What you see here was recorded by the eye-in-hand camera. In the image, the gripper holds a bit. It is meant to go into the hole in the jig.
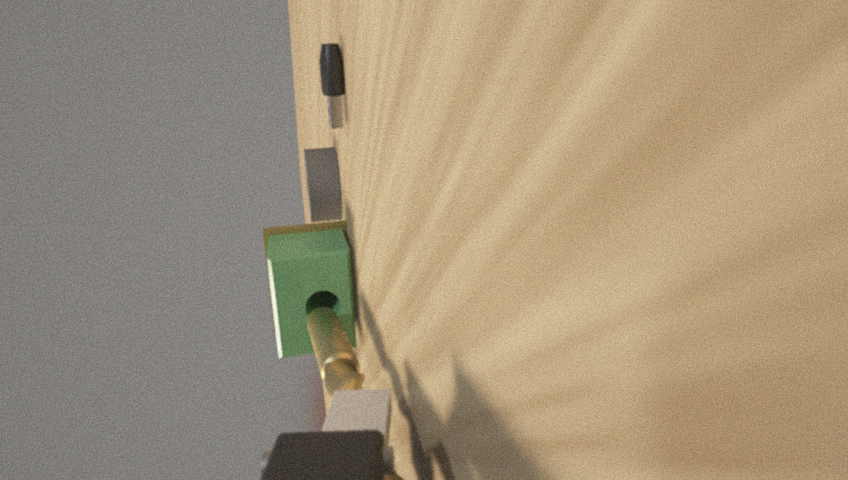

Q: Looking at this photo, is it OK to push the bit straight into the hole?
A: No. Tilt the bit's back end 4° left and 6° to the far side, pivoting on its leading end. Shift the bit 1.3 mm right and 2.6 mm to the near side. Then guide it straight in.
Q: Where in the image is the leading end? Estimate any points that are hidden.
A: (322, 320)
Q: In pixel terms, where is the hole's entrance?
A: (323, 306)
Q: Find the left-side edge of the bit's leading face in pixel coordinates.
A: (309, 323)
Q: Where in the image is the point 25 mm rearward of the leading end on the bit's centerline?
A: (329, 340)
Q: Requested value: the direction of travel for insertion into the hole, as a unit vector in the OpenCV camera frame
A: [-0.22, -0.28, 0.93]
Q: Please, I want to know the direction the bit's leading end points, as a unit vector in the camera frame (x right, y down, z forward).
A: [-0.27, -0.17, 0.95]
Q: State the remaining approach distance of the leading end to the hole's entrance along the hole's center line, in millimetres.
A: 8.2 mm
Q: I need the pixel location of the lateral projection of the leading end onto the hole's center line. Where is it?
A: (324, 314)
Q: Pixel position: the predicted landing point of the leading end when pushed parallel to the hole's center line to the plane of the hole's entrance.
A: (320, 312)
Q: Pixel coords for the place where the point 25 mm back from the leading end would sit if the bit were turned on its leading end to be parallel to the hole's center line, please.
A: (326, 348)
